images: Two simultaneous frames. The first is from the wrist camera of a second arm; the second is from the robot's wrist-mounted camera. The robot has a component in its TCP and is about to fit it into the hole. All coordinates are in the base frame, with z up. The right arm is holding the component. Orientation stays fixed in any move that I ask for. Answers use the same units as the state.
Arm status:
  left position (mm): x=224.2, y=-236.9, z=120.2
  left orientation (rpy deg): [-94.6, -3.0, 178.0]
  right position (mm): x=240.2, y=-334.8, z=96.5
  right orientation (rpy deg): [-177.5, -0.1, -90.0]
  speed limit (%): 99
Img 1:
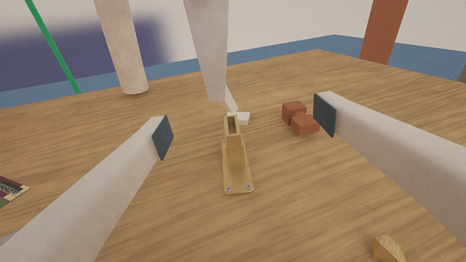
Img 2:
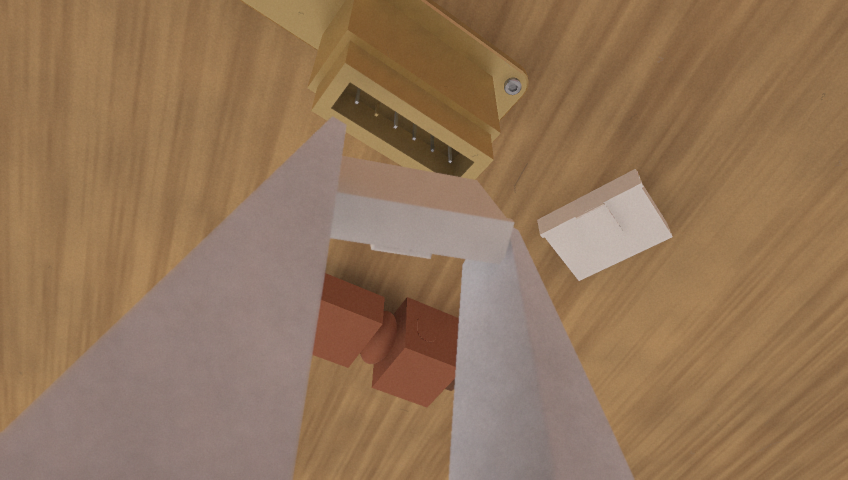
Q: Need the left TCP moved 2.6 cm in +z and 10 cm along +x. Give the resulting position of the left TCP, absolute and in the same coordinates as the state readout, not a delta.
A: x=324.2, y=-236.9, z=146.2
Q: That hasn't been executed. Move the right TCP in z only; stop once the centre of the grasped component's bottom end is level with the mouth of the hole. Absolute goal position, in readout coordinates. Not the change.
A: x=240.2, y=-334.8, z=69.7
